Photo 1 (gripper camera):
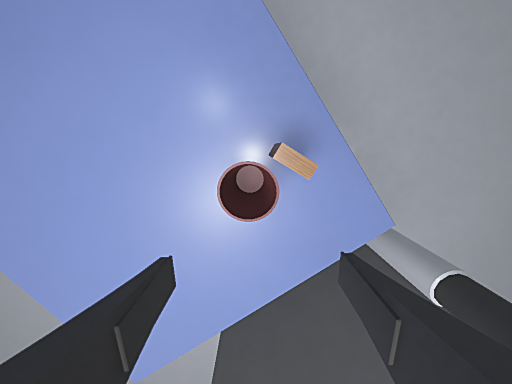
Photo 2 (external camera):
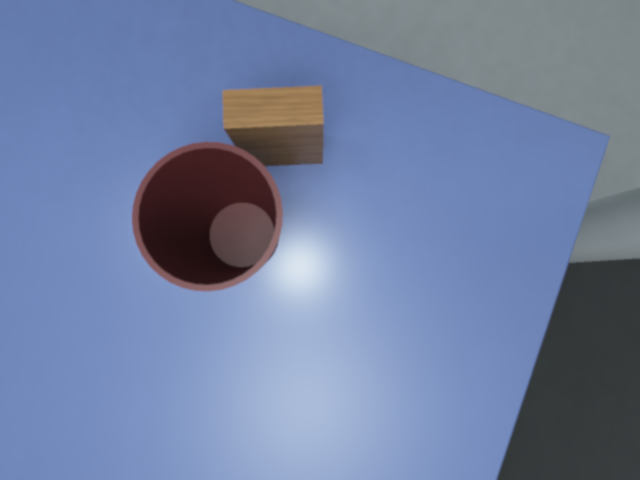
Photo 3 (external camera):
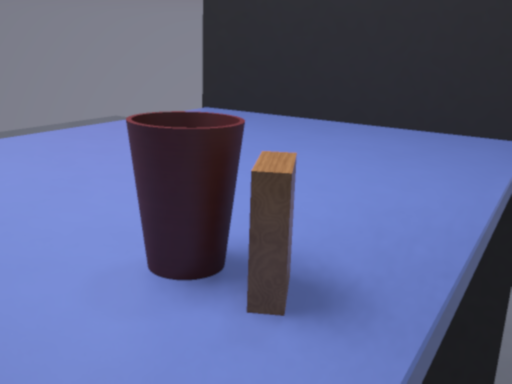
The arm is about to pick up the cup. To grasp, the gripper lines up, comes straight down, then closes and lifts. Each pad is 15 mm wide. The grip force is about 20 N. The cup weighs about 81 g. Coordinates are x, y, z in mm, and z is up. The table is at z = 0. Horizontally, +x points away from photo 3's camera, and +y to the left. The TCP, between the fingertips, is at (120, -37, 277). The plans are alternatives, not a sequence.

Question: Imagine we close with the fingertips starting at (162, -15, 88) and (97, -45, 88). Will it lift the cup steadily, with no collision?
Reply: No

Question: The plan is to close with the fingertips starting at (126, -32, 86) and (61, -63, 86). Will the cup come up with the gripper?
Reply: Yes

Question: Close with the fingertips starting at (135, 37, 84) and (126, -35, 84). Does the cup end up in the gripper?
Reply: Yes
